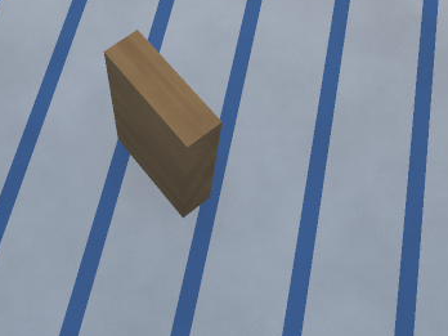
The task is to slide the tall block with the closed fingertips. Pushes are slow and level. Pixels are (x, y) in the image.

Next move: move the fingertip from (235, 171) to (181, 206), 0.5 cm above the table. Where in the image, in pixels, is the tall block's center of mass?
(162, 132)

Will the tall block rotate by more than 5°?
Yes.
